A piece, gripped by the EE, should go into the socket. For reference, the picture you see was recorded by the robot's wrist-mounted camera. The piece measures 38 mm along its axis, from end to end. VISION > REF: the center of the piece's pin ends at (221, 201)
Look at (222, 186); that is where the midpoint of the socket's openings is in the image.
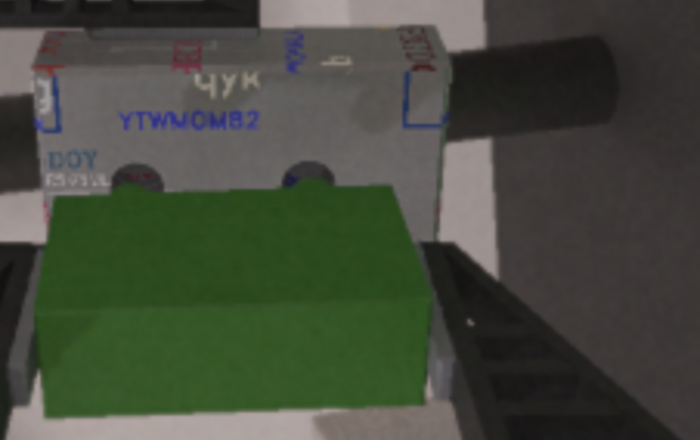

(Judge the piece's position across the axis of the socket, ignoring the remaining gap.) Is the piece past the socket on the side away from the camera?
No
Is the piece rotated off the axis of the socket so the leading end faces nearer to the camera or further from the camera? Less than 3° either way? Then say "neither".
neither
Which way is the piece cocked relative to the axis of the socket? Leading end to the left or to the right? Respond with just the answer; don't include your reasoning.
Left
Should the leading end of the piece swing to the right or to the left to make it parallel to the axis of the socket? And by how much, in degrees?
3° right
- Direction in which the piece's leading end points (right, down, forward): [-0.03, -0.45, 0.89]
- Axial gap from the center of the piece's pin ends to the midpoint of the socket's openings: 9.2 mm
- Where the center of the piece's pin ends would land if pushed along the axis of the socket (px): (221, 172)
